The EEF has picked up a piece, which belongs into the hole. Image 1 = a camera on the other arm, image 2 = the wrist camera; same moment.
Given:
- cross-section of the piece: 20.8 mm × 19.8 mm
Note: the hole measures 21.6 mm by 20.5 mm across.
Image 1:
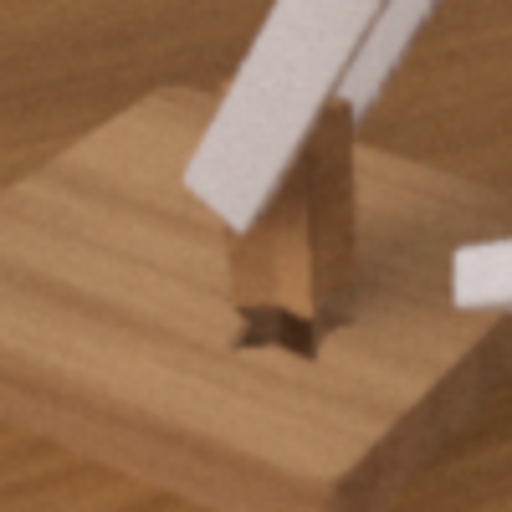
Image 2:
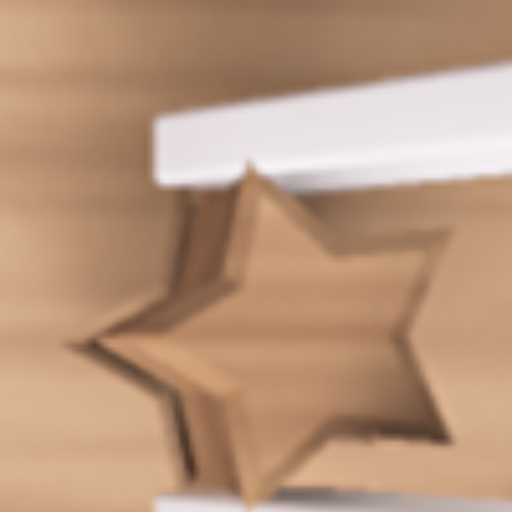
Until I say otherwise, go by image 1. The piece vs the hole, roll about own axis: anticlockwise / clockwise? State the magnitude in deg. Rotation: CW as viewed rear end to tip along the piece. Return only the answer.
0°

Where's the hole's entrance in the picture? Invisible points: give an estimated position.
(289, 319)

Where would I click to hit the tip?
(288, 288)

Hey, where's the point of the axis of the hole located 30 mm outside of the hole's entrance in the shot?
(280, 157)

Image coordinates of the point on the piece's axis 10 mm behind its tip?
(285, 235)

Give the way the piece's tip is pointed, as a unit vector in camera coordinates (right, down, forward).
[-0.04, 0.76, 0.64]

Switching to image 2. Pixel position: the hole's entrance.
(236, 342)

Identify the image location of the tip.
(244, 340)

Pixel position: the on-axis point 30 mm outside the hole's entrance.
(285, 340)

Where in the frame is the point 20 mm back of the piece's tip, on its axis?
(277, 338)

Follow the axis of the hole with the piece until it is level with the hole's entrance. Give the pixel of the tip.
(236, 340)

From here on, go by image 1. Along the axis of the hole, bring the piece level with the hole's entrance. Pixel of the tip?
(290, 318)
